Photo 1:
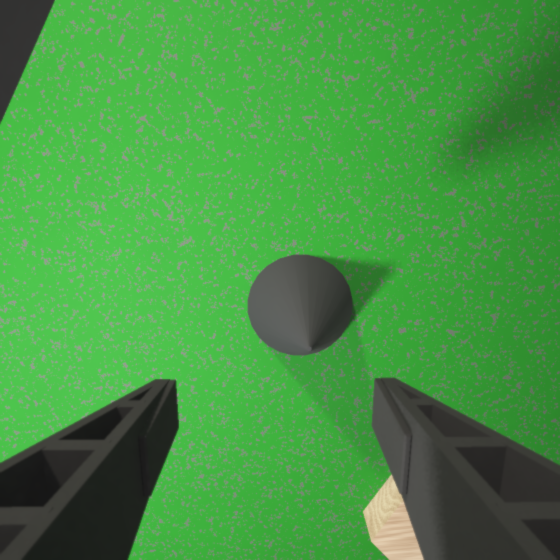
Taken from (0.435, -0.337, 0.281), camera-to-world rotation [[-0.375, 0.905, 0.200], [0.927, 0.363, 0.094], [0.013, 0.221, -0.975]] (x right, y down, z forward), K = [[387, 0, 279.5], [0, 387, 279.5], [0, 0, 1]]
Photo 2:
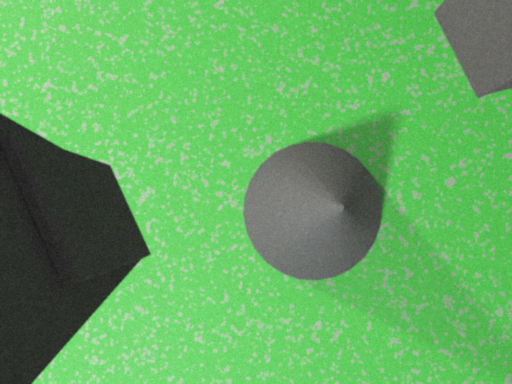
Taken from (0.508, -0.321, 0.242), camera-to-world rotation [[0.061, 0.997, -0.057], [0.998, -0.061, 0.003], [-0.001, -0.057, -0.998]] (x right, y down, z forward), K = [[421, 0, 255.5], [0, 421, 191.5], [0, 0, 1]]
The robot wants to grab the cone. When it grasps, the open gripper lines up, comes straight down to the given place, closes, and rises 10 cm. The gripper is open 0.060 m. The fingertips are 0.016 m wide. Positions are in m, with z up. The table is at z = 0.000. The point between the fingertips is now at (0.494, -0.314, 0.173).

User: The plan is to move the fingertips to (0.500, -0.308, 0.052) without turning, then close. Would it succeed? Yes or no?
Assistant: No
